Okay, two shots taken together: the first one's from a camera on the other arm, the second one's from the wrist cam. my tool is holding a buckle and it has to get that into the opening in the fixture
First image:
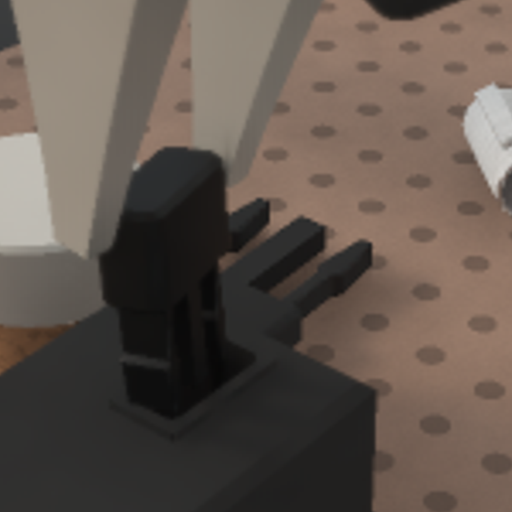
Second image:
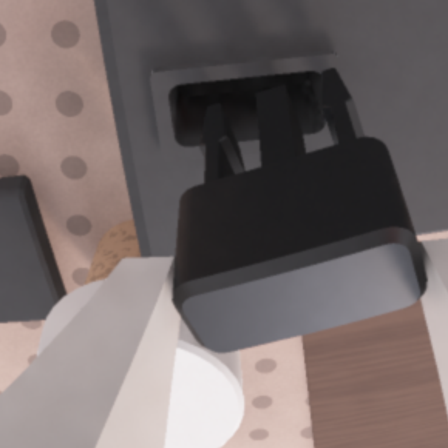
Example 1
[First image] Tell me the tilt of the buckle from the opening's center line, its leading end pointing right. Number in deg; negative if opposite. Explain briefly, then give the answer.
Leading end at (178, 378)
30 mm back along its center line: (160, 195)
If it were straight, that would be at (172, 207)
The difference has a component of 11.1 px left
At about 7.18 px/mm, that's 11.1 / 7.18 = 1.5 mm
Its tail end leans asin(1.5 / 30) = 3° that way, so its leading end points right
Answer: +3

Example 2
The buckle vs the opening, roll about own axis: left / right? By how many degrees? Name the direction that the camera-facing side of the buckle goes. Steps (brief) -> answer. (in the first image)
Across its leading end, its midline runs from (154, 374) to (202, 383)
Matched to the opening, that would run from (158, 371) to (198, 386)
So it's rolled about 15° right
Answer: 15 degrees right

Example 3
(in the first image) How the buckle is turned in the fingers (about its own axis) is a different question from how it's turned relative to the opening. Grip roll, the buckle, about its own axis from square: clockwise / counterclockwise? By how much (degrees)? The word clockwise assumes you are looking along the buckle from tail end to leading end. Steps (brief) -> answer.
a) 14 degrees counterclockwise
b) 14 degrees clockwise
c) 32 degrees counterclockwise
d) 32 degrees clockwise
Across its leading end, its midline runs from (154, 374) to (202, 383)
Square in the fingers, that would run from (158, 371) to (198, 386)
So it's rolled about 14° counterclockwise
Answer: a

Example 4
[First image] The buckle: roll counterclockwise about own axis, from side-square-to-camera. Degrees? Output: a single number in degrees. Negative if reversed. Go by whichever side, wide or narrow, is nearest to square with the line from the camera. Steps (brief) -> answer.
Across its leading end, its midline runs from (154, 374) to (202, 383)
Square to the camera, that would run from (151, 381) to (205, 376)
So it's rolled about 30° clockwise
Answer: -30

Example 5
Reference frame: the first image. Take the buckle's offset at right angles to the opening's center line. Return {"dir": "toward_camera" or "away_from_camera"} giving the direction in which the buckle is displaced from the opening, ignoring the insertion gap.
{"dir": "toward_camera"}

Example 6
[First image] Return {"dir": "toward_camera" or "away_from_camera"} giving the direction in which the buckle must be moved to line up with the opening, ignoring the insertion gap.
{"dir": "away_from_camera"}

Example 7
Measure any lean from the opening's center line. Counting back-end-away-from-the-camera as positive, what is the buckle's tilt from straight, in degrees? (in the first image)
7 degrees

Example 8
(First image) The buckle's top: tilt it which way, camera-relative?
Toward the camera.
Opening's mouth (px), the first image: (195, 377)
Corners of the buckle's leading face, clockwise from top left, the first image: (180, 347), (227, 355), (176, 412), (127, 403)
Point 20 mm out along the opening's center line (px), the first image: (191, 266)
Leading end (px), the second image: (279, 112)
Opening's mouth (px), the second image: (248, 109)
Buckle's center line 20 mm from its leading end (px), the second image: (292, 213)
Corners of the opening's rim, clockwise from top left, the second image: (166, 85), (324, 69), (326, 132), (175, 148)
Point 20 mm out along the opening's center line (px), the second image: (262, 189)
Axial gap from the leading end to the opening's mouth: 2.1 mm
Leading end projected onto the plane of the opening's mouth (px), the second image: (277, 105)
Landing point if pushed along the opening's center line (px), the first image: (179, 389)
